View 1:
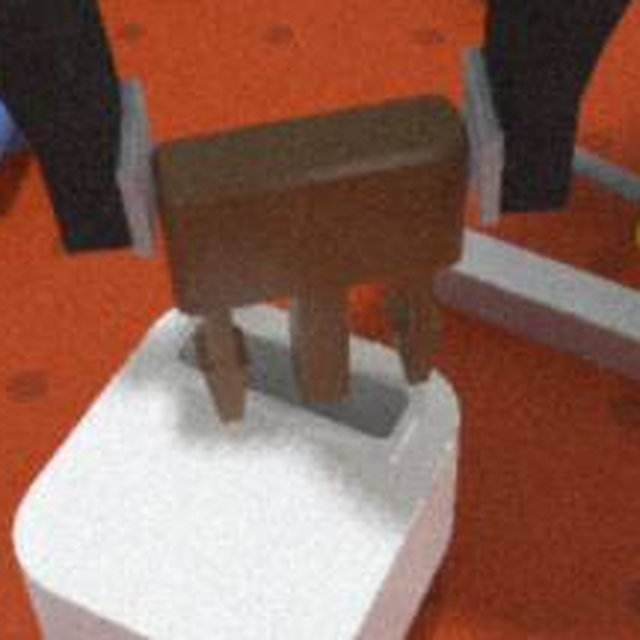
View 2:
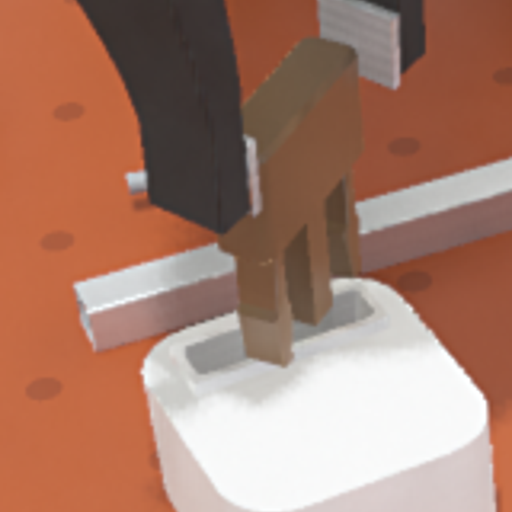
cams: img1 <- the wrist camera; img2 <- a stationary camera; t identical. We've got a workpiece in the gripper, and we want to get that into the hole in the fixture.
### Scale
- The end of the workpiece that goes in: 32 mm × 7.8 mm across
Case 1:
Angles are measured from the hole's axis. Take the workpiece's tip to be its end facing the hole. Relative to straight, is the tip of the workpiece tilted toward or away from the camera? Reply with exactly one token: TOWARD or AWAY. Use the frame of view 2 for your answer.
AWAY

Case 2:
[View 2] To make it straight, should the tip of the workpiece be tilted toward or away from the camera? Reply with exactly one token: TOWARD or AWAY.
TOWARD

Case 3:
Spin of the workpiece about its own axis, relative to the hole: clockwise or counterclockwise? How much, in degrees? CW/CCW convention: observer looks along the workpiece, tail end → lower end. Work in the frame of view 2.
39° counterclockwise

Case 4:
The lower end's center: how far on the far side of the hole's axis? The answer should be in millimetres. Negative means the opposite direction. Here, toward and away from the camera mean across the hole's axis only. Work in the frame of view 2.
1

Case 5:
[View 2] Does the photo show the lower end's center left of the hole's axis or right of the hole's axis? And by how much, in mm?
5 mm right

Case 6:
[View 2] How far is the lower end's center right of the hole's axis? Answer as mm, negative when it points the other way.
5

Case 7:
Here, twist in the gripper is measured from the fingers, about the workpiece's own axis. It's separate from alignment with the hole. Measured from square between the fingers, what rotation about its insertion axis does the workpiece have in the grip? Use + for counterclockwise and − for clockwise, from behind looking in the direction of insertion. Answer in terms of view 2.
9°

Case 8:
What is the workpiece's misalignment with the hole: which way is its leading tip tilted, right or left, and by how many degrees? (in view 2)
Left, 2 degrees

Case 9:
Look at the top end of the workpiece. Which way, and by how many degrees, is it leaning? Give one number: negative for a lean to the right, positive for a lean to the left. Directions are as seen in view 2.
-2°
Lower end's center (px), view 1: (320, 379)
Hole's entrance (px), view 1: (291, 376)
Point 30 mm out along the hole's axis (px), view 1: (281, 222)
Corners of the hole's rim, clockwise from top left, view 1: (204, 316), (414, 394), (387, 442), (172, 359)
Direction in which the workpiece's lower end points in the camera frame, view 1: [0.04, 0.72, 0.70]
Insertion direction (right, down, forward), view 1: [0.04, 0.74, 0.67]
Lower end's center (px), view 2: (304, 312)
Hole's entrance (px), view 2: (279, 331)
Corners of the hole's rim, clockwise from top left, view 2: (179, 348), (356, 287), (377, 314), (198, 376)
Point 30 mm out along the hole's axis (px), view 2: (257, 186)
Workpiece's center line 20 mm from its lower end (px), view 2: (295, 218)
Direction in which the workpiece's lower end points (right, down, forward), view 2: [-0.01, 0.73, 0.69]
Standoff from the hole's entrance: 3 mm
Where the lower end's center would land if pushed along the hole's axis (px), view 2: (306, 324)
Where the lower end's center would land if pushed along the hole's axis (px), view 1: (320, 391)

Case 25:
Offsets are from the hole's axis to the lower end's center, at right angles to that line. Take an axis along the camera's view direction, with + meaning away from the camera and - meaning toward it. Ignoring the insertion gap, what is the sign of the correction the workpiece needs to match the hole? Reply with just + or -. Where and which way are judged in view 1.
+
